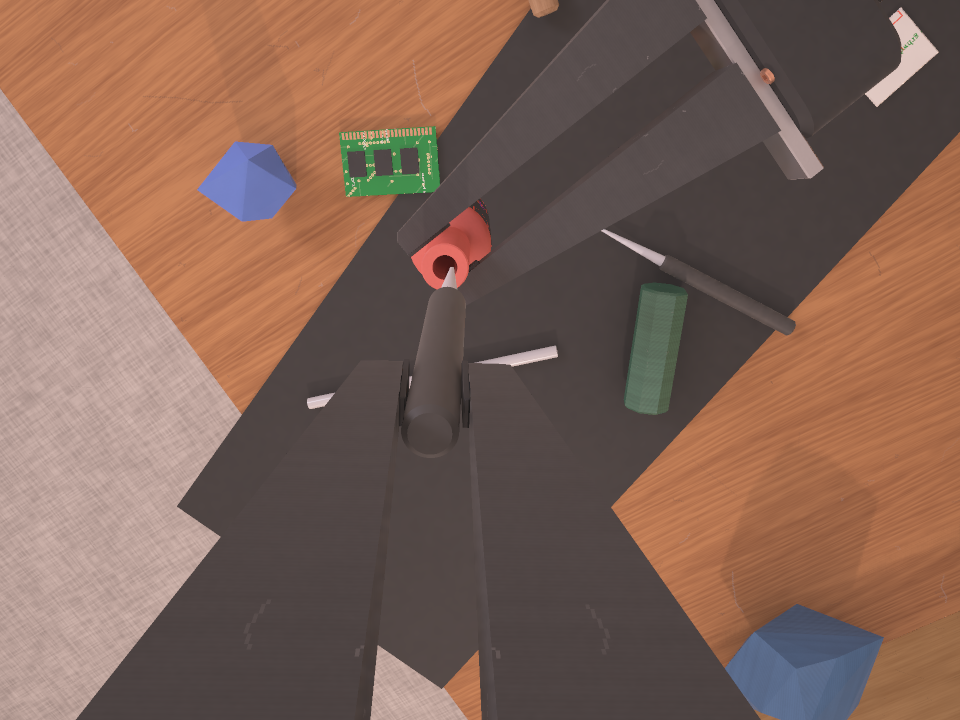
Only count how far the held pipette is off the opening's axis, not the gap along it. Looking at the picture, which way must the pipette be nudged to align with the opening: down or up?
Down
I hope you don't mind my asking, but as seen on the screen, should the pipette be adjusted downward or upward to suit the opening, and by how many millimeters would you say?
Downward, 1 mm
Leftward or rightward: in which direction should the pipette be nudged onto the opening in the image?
Leftward
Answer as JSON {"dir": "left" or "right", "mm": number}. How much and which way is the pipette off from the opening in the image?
{"dir": "right", "mm": 2}
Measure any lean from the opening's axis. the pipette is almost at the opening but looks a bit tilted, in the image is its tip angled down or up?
its tip is angled up.
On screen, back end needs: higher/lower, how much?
Higher, 2°
